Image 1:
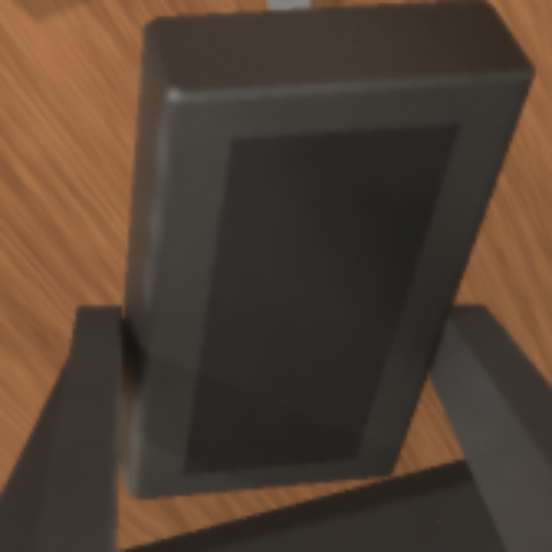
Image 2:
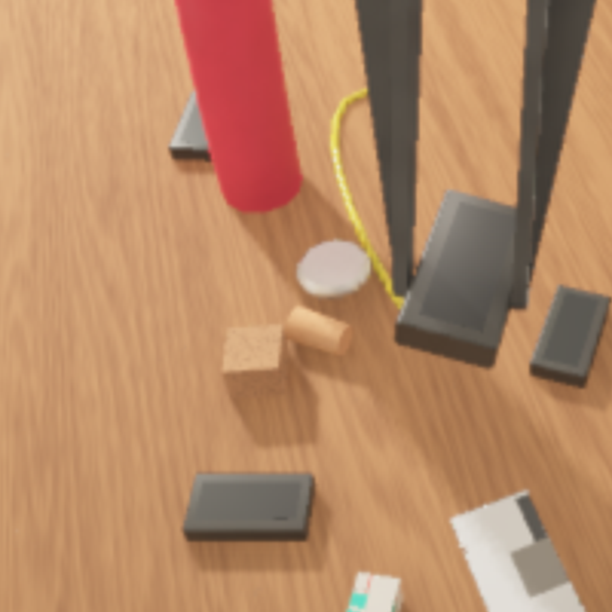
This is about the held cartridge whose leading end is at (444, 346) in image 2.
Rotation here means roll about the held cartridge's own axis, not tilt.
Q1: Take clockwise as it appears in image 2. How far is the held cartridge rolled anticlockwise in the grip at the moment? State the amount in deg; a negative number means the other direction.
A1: -9

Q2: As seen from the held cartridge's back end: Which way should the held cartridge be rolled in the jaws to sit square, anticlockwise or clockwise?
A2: clockwise

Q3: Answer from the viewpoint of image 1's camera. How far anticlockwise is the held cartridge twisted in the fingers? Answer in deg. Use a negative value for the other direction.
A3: +9

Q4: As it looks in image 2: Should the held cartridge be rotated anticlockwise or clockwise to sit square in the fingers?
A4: anticlockwise
